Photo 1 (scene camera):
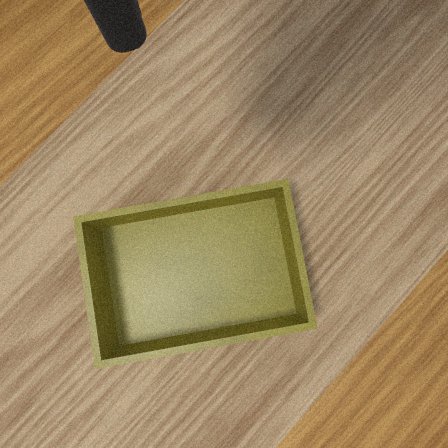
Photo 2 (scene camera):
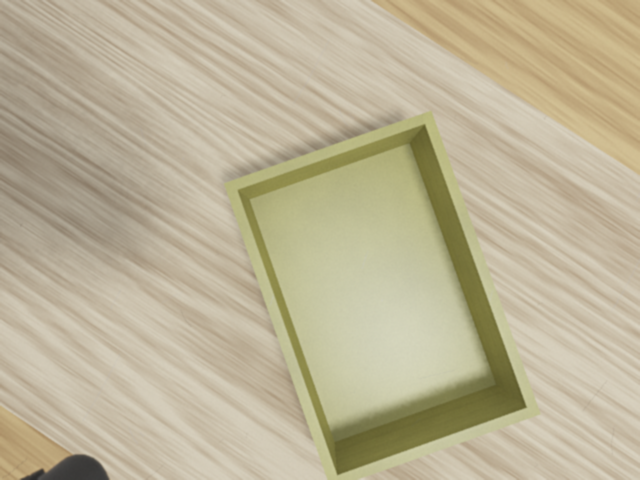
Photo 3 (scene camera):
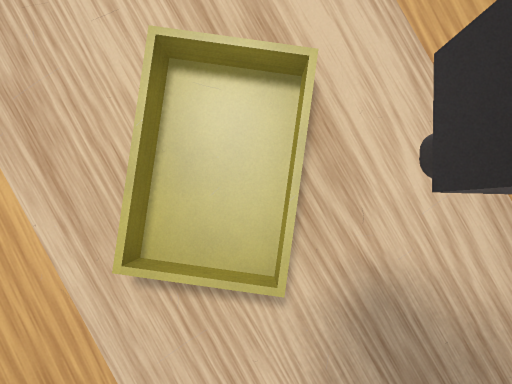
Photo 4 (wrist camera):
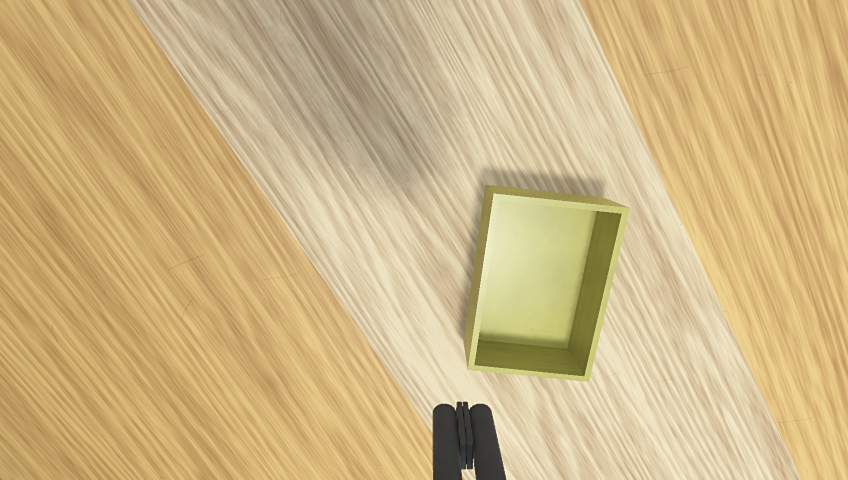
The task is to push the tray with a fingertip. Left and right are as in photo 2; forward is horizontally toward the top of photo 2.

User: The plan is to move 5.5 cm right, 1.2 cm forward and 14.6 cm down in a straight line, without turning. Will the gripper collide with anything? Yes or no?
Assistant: No
